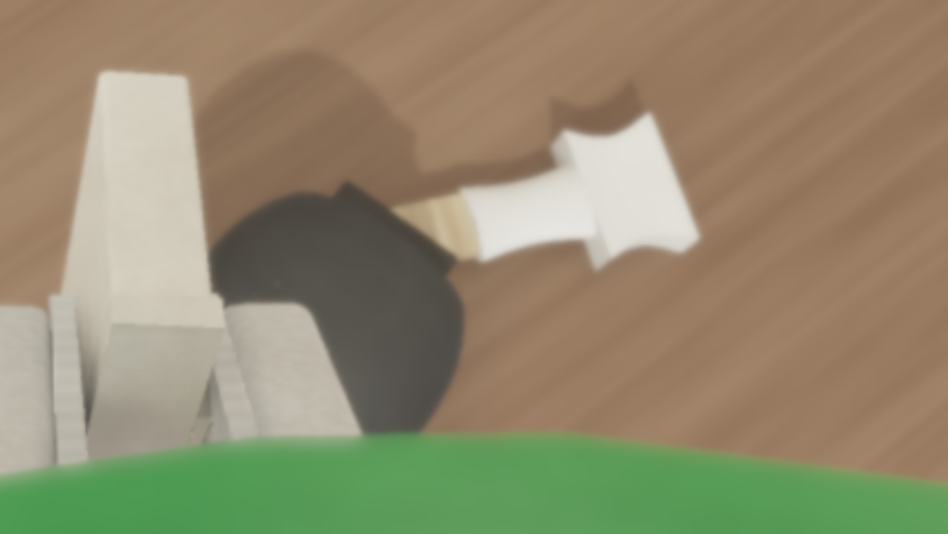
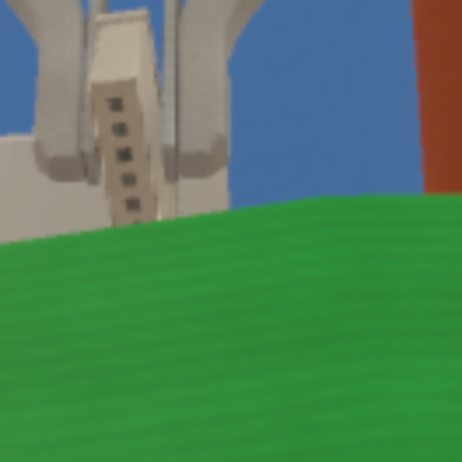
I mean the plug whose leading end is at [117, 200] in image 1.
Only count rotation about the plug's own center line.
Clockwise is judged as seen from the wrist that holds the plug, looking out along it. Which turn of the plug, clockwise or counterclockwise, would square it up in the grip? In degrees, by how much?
Counterclockwise, 5 deg
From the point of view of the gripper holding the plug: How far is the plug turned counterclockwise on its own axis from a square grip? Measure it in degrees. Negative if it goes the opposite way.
-5
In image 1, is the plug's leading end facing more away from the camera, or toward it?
Away
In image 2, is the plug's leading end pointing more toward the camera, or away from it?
Toward
